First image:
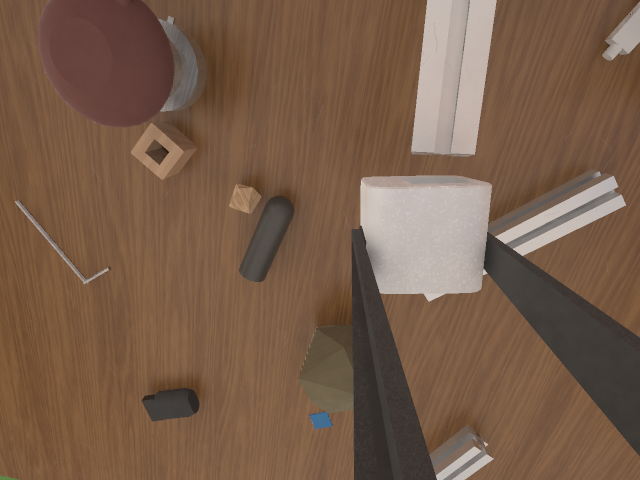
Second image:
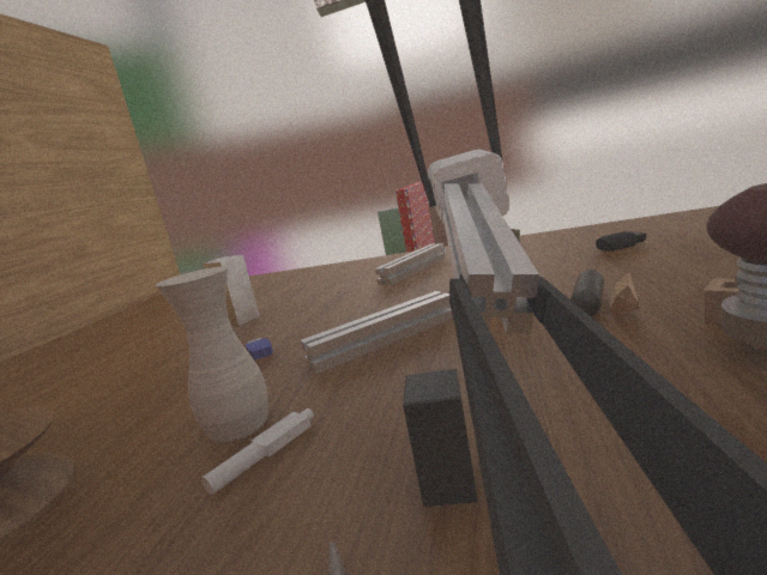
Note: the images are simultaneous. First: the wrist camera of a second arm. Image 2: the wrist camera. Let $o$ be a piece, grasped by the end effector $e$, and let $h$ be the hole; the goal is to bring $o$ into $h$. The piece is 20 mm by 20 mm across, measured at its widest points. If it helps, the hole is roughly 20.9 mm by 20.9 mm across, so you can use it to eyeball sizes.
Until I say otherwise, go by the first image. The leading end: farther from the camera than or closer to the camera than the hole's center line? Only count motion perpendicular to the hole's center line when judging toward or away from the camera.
Farther
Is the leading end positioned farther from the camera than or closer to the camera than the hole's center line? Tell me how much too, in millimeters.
2 mm farther
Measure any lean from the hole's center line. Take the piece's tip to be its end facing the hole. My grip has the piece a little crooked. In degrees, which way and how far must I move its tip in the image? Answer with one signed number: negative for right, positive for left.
-3°
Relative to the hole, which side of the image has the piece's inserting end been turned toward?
Left
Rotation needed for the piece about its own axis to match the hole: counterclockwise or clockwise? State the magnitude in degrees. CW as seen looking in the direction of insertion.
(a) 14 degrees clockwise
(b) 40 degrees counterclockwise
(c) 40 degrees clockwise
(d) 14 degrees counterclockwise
d
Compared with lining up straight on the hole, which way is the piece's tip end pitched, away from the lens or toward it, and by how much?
Toward the lens, 5°
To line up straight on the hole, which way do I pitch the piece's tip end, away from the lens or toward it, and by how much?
Away from the lens, 5°
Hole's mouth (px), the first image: (434, 180)
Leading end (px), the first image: (440, 154)
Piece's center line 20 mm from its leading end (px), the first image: (448, 94)
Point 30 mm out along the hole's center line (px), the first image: (439, 89)
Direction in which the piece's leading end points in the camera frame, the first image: [-0.06, 0.98, 0.20]
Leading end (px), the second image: (462, 201)
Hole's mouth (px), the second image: (463, 195)
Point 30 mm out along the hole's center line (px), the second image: (472, 204)
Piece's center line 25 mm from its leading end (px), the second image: (467, 214)
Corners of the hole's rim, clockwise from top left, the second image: (441, 182), (477, 172), (484, 207), (449, 217)
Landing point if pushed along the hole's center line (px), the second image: (459, 199)
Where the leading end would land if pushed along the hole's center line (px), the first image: (439, 179)
